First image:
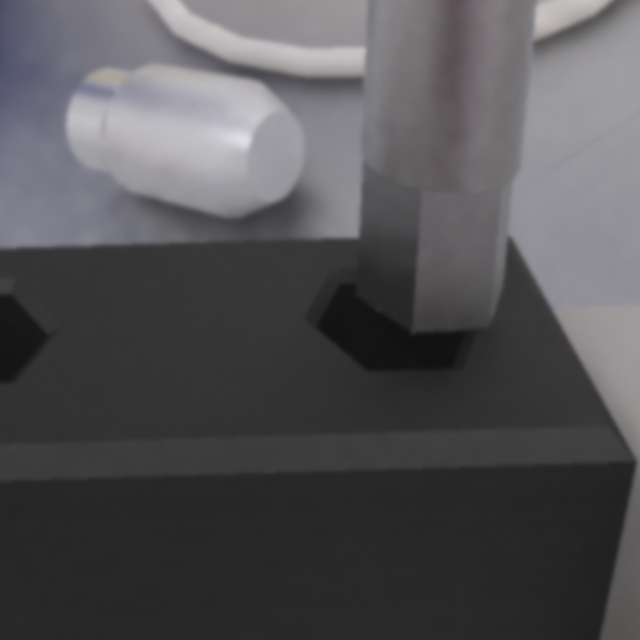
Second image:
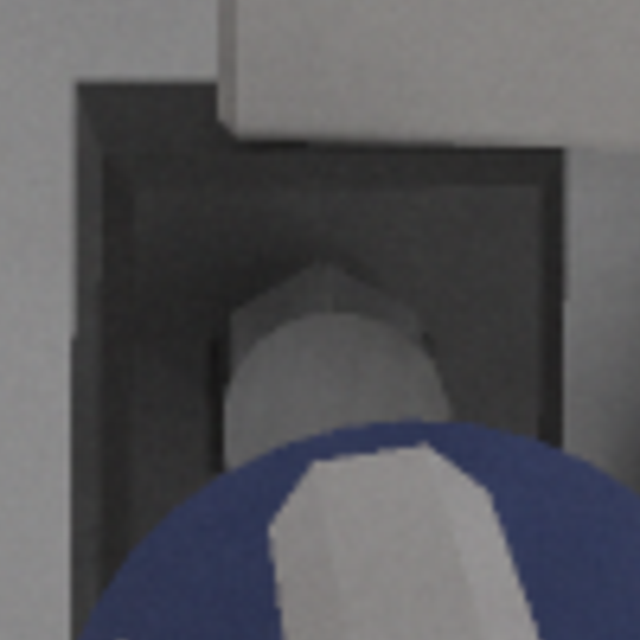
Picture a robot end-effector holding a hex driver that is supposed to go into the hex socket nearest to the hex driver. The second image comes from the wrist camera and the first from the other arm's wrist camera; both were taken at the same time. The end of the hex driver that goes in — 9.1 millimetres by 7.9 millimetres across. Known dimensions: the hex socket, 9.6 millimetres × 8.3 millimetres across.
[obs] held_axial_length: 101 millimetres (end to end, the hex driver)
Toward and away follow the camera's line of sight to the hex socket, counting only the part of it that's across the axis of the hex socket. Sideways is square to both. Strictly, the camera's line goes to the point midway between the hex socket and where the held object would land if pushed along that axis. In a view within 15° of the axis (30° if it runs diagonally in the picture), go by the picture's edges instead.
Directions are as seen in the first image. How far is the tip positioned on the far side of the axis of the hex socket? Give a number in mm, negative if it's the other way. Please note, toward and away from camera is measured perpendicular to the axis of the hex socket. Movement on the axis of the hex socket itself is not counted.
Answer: 0.7
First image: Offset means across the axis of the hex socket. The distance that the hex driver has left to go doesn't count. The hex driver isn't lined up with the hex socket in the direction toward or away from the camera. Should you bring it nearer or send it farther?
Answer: Nearer
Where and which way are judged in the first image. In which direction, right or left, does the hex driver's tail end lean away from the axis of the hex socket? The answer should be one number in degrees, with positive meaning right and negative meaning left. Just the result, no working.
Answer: -1.9
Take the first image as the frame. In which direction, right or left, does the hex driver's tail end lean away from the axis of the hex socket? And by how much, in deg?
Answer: 1.9 deg left
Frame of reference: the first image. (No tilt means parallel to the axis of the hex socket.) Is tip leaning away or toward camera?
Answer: toward
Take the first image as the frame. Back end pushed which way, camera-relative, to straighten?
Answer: Toward the camera.
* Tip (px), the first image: (428, 298)
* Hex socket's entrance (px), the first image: (393, 315)
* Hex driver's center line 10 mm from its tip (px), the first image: (439, 153)
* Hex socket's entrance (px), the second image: (318, 402)
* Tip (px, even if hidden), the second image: (321, 361)
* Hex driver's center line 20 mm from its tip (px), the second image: (351, 496)
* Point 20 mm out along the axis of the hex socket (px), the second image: (388, 537)
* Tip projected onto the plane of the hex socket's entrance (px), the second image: (318, 354)
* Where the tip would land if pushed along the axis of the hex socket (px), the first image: (427, 314)
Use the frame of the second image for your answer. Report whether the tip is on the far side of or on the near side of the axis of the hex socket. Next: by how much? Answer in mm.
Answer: 1.9 mm to the near side
